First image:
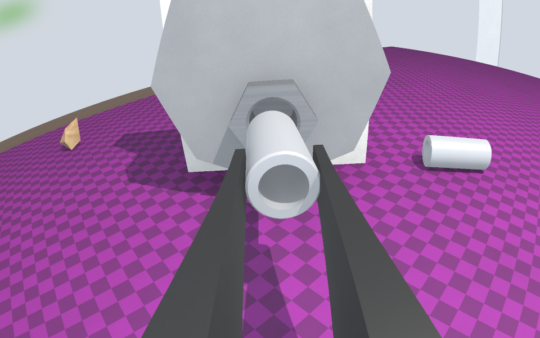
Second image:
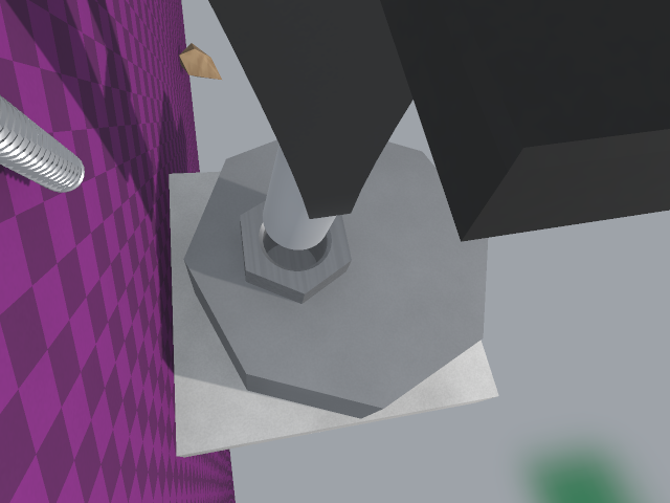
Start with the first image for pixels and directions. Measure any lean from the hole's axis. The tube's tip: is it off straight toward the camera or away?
Away, by 5°.

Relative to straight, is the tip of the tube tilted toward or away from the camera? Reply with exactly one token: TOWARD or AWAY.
AWAY

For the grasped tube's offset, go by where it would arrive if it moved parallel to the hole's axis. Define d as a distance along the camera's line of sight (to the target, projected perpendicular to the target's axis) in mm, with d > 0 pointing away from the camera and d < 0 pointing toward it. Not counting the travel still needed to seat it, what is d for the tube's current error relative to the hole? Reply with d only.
1.0

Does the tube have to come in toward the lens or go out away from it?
in

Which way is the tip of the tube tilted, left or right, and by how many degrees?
Left, 4 degrees

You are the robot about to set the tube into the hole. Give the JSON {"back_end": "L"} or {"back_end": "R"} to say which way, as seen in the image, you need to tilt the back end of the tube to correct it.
{"back_end": "L"}

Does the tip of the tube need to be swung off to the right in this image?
Yes.
